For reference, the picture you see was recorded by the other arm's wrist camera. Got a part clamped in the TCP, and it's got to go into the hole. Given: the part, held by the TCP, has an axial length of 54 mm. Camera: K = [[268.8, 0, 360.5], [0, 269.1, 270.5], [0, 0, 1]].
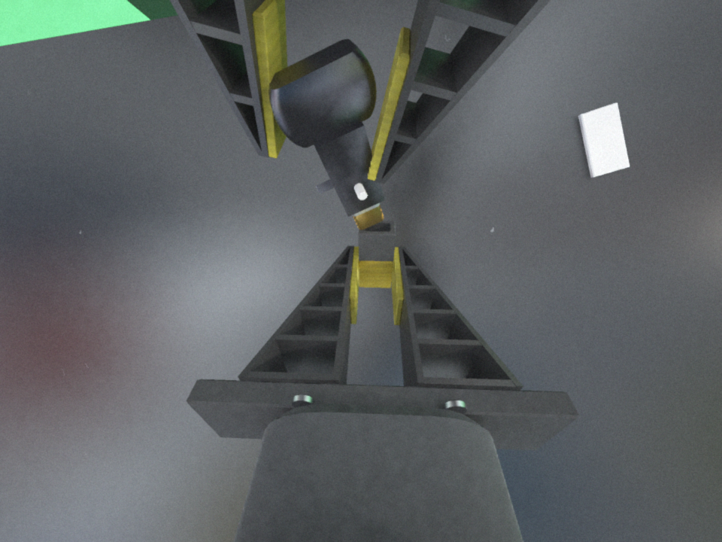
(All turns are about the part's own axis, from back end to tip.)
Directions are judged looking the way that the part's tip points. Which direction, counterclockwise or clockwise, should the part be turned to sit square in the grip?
clockwise
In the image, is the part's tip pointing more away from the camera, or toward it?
away
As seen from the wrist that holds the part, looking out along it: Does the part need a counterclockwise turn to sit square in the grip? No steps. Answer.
no
